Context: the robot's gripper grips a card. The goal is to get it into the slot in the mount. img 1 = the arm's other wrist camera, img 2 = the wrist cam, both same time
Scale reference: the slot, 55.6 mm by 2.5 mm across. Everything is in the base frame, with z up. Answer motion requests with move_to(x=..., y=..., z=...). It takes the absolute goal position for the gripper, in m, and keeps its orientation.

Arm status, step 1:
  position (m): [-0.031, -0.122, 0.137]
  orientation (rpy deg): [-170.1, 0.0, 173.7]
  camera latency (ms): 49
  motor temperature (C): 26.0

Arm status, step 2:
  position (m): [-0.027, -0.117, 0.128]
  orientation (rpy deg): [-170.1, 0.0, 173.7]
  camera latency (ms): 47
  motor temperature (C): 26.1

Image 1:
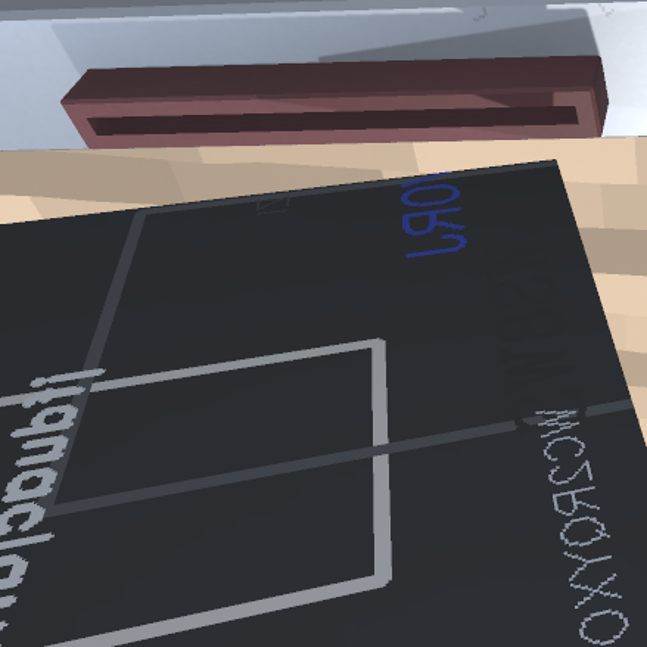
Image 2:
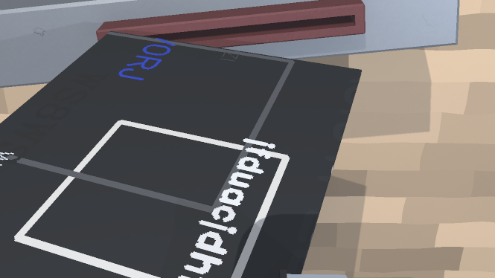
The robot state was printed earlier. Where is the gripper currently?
[-0.027, -0.117, 0.128]

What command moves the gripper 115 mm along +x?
move_to(x=0.088, y=-0.117, z=0.128)
